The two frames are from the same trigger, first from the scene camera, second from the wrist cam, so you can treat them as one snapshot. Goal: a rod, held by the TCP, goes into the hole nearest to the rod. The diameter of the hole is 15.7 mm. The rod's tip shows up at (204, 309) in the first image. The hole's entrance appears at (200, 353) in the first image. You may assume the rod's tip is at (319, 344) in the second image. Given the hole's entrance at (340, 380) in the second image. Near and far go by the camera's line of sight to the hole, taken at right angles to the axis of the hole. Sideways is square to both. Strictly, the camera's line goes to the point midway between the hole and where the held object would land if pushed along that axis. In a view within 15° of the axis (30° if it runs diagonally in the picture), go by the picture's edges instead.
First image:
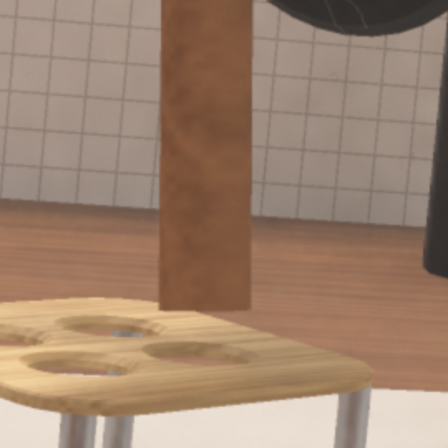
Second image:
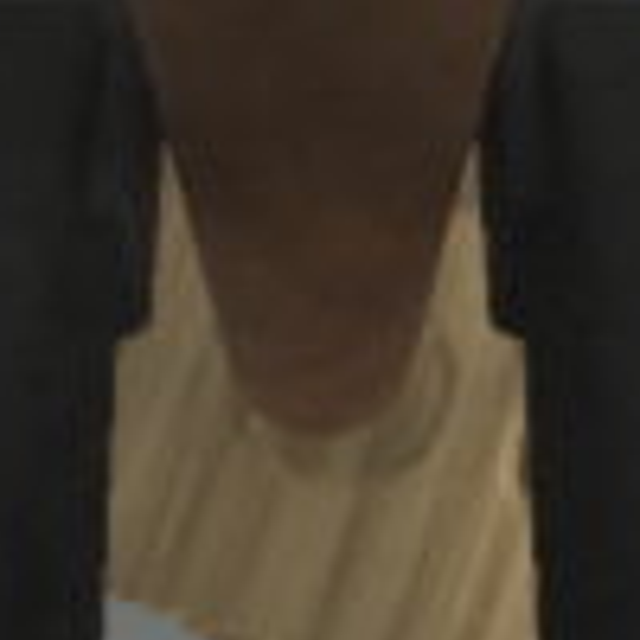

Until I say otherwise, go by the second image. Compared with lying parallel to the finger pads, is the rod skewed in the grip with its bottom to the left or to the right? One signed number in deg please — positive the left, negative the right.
0.0

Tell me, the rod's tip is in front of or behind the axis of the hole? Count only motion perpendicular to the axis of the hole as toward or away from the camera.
Behind

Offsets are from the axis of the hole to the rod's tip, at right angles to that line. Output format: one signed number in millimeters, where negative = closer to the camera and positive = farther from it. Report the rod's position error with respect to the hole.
1.2

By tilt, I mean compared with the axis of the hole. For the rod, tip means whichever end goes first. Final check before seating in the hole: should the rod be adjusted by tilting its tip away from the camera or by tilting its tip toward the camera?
It should be adjusted by tilting its tip 7.5° toward the camera.

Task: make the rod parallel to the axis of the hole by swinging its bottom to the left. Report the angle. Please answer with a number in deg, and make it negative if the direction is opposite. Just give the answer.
-5.3
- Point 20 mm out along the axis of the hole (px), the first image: (212, 226)
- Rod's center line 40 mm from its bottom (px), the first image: (206, 52)
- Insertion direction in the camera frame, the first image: [-0.10, 0.99, 0.07]
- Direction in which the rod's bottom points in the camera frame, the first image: [0.00, 1.00, -0.05]
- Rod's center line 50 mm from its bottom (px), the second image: (319, 137)
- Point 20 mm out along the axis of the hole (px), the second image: (302, 307)
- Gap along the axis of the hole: 7.0 mm
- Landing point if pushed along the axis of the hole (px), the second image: (332, 368)
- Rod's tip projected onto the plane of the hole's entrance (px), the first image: (200, 354)
